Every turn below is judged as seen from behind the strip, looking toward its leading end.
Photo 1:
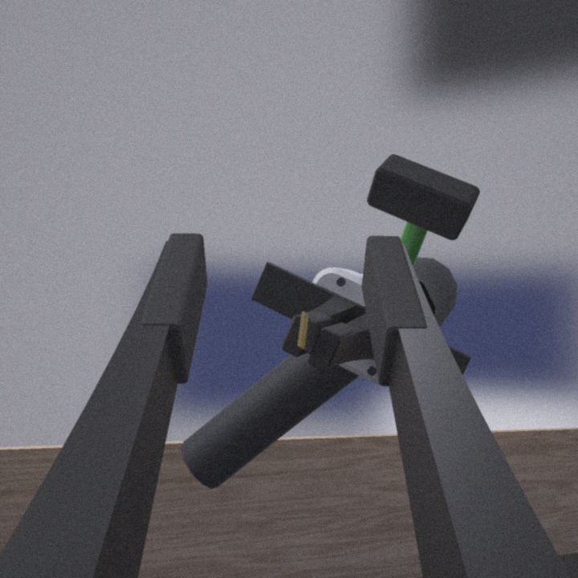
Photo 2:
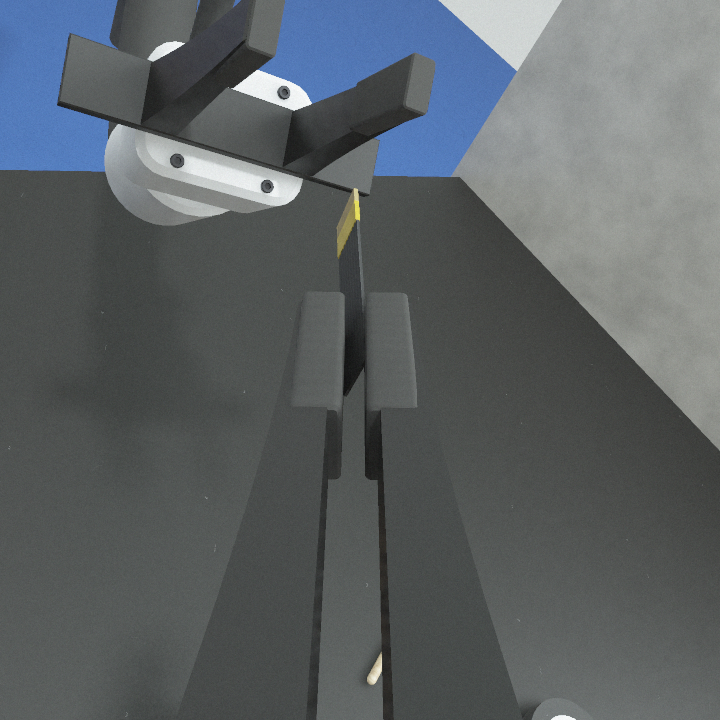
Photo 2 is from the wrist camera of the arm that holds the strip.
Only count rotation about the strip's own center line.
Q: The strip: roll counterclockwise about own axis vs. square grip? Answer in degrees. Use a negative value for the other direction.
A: -20
